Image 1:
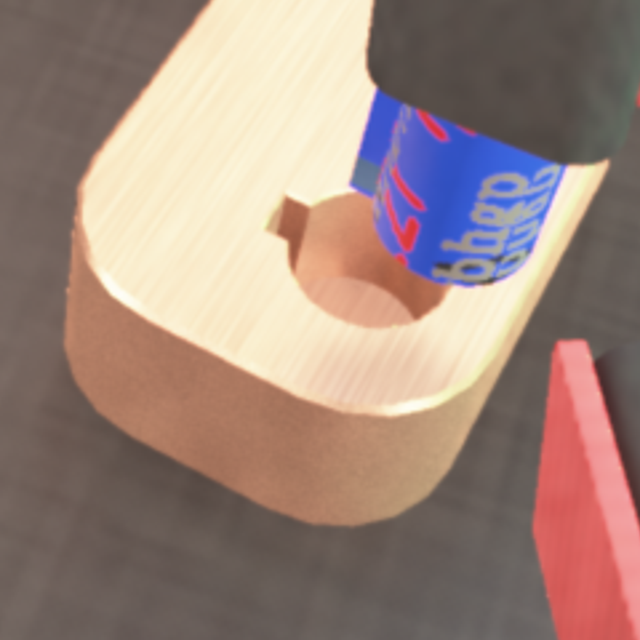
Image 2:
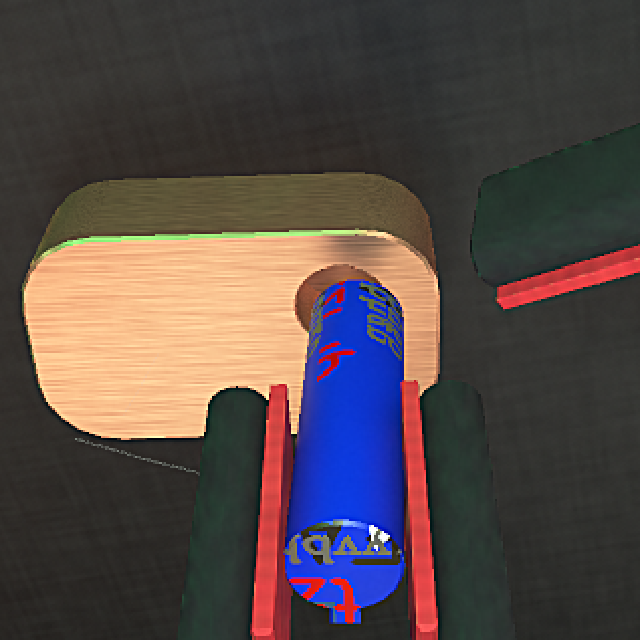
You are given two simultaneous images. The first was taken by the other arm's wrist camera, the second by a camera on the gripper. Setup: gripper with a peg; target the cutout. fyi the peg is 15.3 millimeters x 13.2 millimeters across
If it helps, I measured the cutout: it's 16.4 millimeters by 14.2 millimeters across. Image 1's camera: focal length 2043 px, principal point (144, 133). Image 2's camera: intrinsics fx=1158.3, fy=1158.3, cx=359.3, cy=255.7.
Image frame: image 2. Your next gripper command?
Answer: Swing the peg's back end 2° right, pivoting on its tip. Move the peg 2.4 mm left and 6.3 mm away from the camera. Then push it straight in.
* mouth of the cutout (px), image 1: (370, 256)
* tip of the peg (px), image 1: (453, 223)
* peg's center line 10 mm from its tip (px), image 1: (482, 142)
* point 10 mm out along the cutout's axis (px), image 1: (390, 186)
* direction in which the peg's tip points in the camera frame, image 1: [-0.10, 0.64, 0.76]
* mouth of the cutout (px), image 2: (340, 305)
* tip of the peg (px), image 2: (357, 317)
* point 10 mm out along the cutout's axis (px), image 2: (340, 342)
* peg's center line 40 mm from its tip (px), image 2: (346, 512)
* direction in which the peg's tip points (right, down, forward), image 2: [0.03, -0.51, 0.86]
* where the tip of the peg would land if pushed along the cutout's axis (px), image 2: (356, 271)
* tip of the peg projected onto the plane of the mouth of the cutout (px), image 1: (423, 310)
